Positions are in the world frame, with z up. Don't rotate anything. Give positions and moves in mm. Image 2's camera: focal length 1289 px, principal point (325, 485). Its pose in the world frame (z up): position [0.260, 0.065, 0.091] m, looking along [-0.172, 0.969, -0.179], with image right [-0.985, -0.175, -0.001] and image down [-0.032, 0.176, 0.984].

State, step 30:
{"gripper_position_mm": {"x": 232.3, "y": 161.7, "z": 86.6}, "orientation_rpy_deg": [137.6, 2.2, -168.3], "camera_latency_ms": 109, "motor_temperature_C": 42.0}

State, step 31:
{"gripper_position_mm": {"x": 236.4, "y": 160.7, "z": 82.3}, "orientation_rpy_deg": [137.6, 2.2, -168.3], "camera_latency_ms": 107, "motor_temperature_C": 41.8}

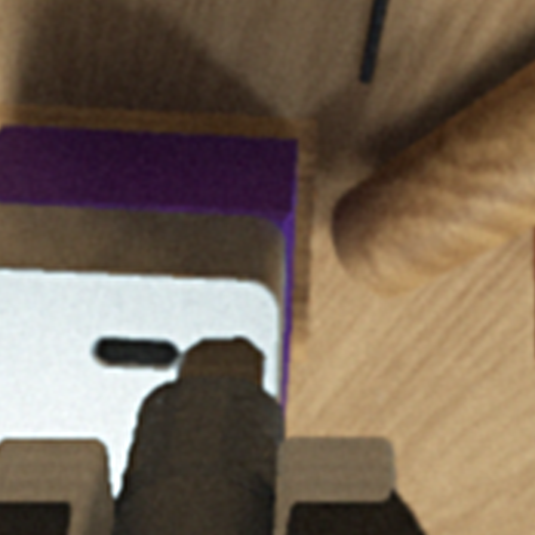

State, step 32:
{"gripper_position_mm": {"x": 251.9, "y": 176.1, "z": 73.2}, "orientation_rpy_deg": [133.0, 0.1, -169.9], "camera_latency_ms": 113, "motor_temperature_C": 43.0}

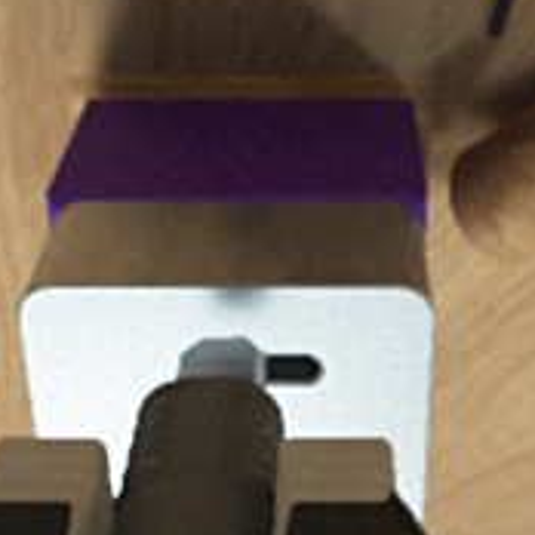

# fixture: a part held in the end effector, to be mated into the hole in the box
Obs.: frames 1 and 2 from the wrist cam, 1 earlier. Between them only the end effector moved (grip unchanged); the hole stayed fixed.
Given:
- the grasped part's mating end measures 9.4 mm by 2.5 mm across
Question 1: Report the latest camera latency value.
113 ms
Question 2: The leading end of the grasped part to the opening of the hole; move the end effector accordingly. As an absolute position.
{"x": 245.8, "y": 180.6, "z": 74.8}
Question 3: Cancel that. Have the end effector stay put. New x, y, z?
{"x": 251.9, "y": 176.1, "z": 73.2}
